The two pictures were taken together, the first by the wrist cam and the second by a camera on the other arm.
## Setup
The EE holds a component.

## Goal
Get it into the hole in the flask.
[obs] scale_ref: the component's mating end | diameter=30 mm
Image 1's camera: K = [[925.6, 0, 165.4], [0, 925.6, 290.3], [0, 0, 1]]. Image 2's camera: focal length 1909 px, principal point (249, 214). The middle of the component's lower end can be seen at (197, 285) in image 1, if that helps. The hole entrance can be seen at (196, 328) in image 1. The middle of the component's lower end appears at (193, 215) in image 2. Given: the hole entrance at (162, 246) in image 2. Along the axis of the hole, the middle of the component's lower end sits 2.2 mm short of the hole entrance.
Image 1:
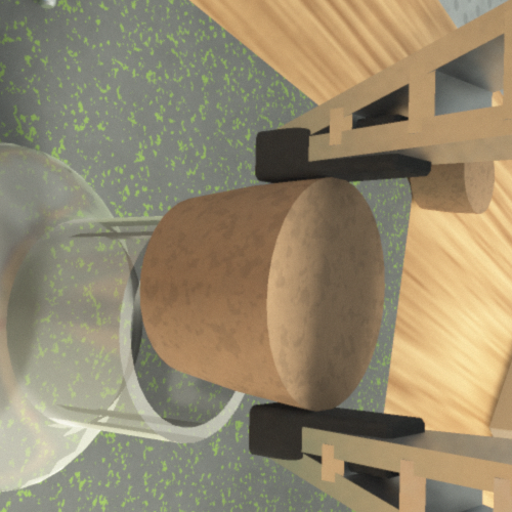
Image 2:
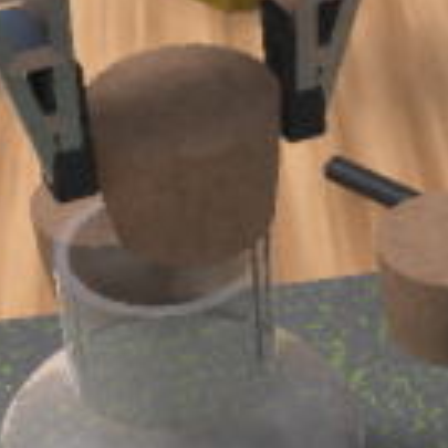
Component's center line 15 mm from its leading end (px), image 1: (281, 291)
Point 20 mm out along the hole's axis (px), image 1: (308, 335)
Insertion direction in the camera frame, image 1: [-0.77, -0.02, 0.63]
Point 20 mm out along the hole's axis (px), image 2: (152, 144)
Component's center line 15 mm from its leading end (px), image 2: (184, 140)
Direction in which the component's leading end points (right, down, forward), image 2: [0.08, 0.79, 0.61]
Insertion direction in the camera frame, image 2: [0.04, 0.80, 0.60]
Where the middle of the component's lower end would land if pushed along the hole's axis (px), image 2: (194, 226)
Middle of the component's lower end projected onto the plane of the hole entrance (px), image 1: (185, 285)
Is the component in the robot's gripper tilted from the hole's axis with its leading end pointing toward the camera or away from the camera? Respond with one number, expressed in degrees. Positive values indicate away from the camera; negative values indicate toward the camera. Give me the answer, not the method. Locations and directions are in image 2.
1
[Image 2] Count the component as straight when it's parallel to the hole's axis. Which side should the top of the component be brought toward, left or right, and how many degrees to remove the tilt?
Right, 2°
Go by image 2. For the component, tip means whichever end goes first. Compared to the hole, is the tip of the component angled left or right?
Right.
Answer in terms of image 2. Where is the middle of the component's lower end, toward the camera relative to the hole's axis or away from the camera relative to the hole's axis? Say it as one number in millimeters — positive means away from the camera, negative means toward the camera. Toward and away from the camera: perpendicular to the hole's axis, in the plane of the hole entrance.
4.7
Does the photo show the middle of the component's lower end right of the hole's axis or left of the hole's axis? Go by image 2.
Right
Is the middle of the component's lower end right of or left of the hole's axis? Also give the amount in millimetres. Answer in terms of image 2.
5.6 mm right
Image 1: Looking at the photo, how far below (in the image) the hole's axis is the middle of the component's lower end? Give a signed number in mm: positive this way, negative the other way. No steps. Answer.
-6.7
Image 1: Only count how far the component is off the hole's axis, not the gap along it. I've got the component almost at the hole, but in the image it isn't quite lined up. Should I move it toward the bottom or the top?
bottom
